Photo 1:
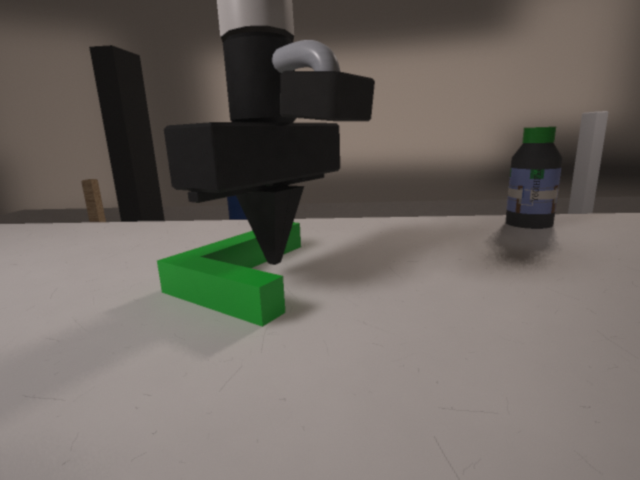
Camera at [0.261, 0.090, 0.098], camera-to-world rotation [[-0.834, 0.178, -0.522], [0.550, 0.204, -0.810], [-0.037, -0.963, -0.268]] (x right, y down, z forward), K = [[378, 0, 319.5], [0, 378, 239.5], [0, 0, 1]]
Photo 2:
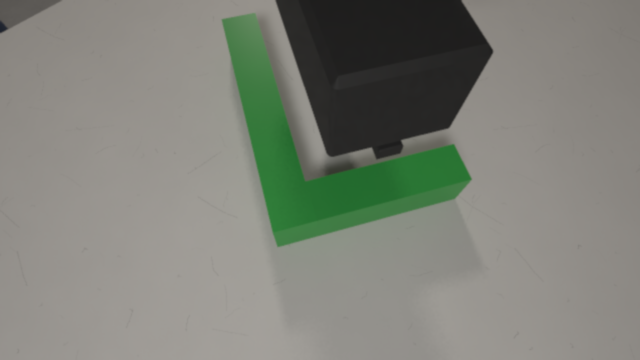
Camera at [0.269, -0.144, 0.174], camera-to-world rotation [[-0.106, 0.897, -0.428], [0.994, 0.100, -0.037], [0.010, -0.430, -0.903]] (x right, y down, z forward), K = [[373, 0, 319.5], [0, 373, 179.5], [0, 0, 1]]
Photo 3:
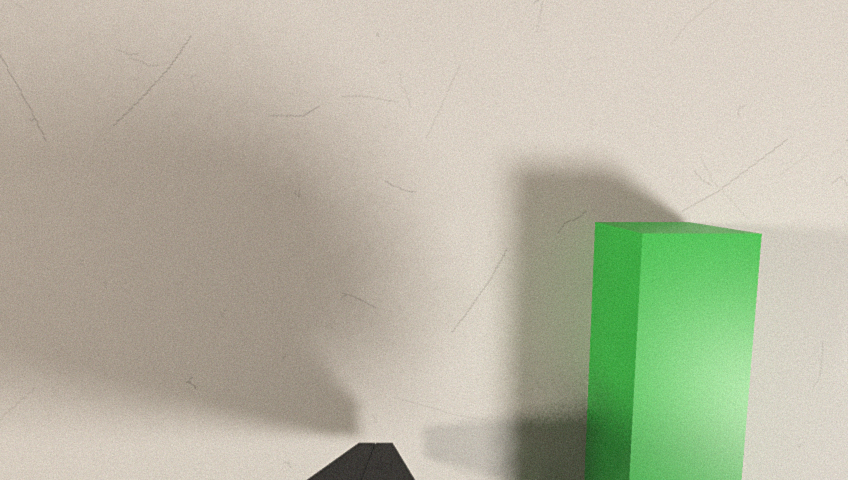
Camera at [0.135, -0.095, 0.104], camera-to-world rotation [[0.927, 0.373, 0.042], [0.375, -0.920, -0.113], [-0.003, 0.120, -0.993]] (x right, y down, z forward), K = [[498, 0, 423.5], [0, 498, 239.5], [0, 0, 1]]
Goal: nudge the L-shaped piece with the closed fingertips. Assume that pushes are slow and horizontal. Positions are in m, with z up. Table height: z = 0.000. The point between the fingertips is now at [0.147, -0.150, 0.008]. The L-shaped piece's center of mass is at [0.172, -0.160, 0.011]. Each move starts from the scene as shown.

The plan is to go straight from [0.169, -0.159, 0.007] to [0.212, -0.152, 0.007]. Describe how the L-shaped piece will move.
It slides along with almost no turn.

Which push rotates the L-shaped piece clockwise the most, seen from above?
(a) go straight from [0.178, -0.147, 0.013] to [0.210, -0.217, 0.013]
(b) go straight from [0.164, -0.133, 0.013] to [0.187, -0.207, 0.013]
(a)

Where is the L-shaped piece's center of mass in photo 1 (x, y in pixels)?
[236, 263]

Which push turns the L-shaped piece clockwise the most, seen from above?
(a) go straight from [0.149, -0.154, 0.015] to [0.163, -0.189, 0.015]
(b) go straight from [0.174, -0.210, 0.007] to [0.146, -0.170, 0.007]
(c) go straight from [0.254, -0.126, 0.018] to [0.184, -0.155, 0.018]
(b)

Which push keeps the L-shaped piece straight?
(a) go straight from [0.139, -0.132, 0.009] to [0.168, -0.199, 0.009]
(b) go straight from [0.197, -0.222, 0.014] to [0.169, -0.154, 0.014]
(b)

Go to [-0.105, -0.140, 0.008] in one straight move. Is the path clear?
No

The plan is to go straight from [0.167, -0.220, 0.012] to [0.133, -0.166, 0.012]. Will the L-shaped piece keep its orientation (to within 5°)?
No

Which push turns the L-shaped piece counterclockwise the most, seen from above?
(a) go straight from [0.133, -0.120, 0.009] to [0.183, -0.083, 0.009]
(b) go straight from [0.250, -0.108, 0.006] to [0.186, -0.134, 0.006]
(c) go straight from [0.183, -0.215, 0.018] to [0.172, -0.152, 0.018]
(b)

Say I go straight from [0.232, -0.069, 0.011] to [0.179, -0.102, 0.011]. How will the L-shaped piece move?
It slides, and turns counterclockwise by about 10° (seen from above).

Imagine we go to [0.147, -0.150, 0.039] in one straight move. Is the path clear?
Yes.

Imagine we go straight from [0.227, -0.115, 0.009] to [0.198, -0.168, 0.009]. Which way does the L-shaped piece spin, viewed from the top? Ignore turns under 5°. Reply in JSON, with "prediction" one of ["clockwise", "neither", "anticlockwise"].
{"prediction": "clockwise"}

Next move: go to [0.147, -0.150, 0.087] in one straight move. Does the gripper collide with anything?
No
